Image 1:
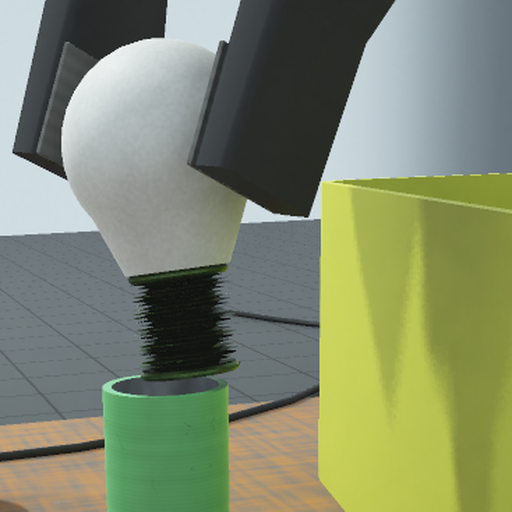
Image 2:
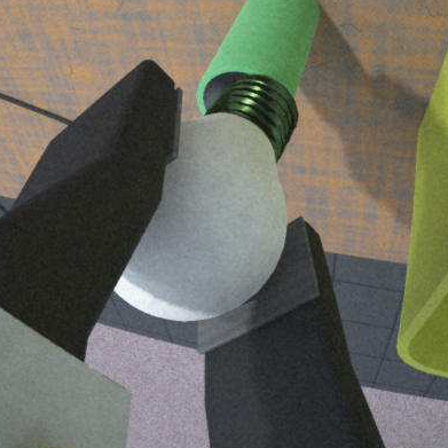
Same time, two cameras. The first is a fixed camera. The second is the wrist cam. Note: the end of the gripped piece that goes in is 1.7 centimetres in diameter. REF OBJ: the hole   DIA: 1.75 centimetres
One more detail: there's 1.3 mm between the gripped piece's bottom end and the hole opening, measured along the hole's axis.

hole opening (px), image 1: (164, 385)
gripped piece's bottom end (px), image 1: (190, 374)
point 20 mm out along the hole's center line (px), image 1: (161, 260)
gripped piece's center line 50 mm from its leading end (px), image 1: (150, 57)
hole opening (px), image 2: (241, 105)
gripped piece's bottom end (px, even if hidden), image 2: (260, 108)
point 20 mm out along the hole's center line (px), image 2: (213, 169)
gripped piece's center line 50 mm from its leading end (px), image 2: (146, 280)
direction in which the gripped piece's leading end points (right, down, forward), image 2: [0.45, -0.60, 0.66]
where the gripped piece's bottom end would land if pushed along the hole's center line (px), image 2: (262, 104)
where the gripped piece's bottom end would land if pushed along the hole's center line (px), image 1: (190, 382)
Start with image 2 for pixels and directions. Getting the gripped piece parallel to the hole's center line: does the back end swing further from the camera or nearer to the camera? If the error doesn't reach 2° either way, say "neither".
further
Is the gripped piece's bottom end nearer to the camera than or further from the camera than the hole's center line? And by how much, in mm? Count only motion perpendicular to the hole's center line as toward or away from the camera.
nearer, 2.5 mm
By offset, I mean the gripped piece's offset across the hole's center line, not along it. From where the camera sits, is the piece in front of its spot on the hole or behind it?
in front
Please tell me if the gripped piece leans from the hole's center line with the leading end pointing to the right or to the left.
right
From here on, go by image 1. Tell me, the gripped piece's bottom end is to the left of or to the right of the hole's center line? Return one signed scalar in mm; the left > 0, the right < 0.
-4.2
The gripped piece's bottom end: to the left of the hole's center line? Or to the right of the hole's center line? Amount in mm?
right, 4.2 mm
